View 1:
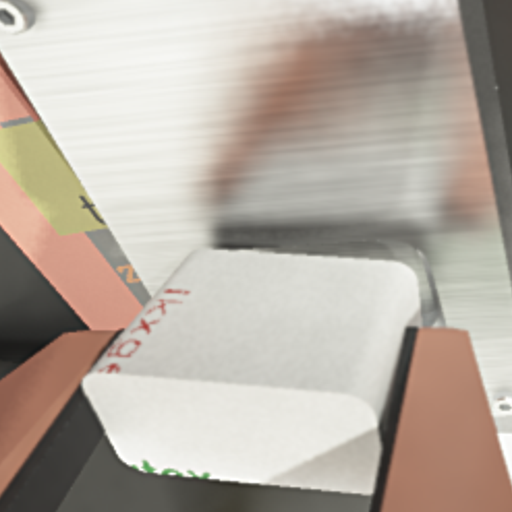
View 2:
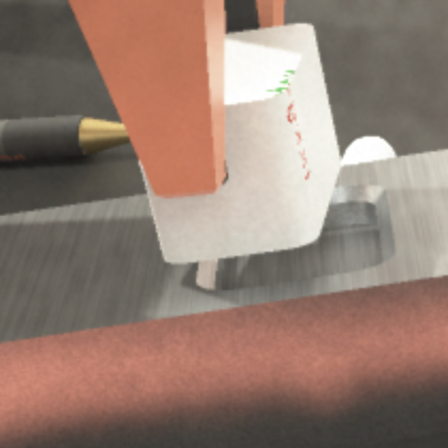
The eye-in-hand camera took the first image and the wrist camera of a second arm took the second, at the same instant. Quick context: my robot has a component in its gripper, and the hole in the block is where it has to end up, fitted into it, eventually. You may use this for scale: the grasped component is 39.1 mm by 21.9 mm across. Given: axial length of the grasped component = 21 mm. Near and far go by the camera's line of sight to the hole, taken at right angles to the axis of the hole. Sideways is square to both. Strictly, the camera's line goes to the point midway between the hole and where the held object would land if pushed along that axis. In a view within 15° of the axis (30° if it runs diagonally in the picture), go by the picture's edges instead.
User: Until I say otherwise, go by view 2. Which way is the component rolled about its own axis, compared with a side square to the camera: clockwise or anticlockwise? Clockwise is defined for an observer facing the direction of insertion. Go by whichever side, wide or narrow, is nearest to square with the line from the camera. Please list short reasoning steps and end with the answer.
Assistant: Across its leading end, its midline runs from [183, 218] to [330, 197]
Square to the camera, that would run from [182, 223] to [330, 193]
So it's rolled about 12° clockwise
Answer: Clockwise
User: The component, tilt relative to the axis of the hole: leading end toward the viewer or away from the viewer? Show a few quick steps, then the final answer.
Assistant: If it were straight, the component would be seen about 75° from end-on
It's seen about 72° from end-on
Its rear end leans 75 - 72 = 3° toward the viewer, so its leading end points away from the viewer
Answer: Away
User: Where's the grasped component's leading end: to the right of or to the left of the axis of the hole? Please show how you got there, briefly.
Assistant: Leading end at [256, 208], hole at [296, 233]
Gap along the axis ≈ 4.2 mm
Pushed straight in, it lands at [262, 236]
Its miss has a component of 34.1 px to the left
Scale that way ≈ 6.9 px/mm
Offset = 34.1 / 6.9 = 4.9 mm
Answer: Left
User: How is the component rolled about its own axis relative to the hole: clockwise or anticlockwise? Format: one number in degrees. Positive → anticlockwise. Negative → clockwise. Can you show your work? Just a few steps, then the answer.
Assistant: Across its leading end, its midline runs from [183, 218] to [330, 197]
Matched to the hole, that would run from [182, 221] to [331, 194]
So it's rolled about 7° clockwise
Answer: -7
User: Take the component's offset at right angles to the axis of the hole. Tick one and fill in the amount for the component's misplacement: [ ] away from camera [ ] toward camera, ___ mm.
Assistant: Away from camera, 1.8 mm
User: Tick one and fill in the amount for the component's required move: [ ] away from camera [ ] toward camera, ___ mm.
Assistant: Toward camera, 1.8 mm
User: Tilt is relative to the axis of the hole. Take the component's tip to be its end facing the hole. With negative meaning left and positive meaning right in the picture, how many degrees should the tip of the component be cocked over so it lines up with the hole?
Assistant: -2°
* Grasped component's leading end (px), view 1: [307, 303]
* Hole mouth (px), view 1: [316, 302]
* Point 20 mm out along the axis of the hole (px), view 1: [266, 420]
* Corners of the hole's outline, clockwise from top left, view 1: [184, 262], [413, 246], [440, 339], [233, 351]
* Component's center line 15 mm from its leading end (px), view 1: [261, 391]
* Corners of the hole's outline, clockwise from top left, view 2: [219, 208], [372, 185], [383, 262], [209, 289]
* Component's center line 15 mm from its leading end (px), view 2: [234, 108]
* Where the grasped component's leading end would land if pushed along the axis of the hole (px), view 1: [316, 282]
